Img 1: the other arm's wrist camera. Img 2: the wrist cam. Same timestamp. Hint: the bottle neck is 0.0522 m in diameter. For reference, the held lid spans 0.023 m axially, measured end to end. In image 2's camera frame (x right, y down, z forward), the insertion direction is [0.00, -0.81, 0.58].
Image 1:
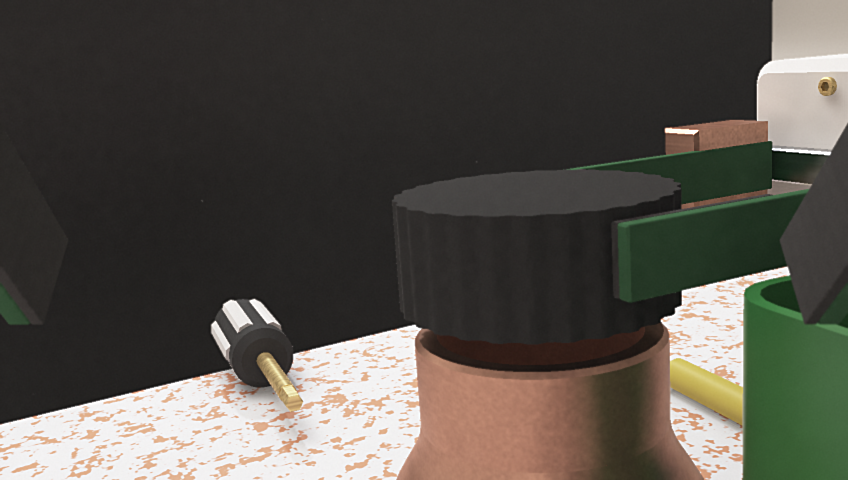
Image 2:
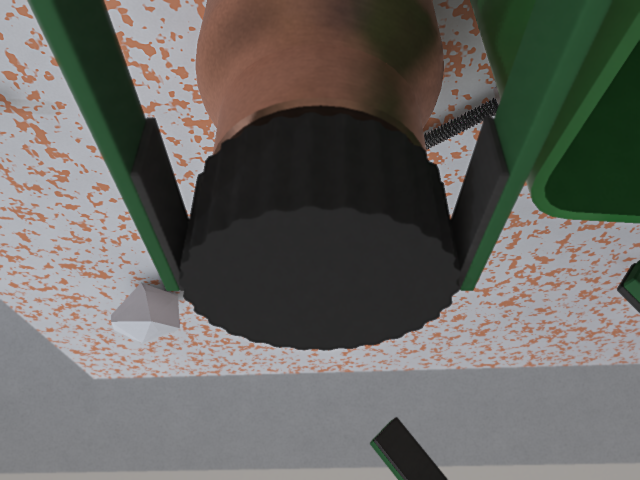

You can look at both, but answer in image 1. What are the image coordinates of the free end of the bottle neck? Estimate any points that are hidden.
(539, 328)

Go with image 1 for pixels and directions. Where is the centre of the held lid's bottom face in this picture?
(538, 298)

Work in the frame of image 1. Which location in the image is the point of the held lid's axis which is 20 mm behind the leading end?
(534, 203)

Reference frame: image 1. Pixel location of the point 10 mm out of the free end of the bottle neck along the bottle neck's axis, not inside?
(536, 282)

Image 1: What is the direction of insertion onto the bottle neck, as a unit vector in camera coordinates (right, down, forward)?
[0.07, 0.98, 0.20]

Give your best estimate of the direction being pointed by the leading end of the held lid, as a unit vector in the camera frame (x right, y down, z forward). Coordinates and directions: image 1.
[0.07, 0.98, 0.20]

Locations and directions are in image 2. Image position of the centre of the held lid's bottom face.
(319, 208)

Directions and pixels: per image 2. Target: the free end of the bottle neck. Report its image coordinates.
(319, 188)

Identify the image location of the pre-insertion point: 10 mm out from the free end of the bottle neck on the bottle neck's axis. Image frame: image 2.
(319, 220)

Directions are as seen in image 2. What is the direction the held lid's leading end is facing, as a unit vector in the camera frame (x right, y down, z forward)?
[0.00, -0.81, 0.58]

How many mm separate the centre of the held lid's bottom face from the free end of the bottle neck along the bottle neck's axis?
6.4 mm

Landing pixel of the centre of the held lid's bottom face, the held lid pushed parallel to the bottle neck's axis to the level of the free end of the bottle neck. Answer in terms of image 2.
(319, 187)

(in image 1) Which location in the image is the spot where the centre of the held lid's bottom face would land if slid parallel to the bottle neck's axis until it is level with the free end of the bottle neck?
(539, 328)

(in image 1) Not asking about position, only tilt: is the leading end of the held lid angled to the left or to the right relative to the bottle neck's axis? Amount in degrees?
0 degrees
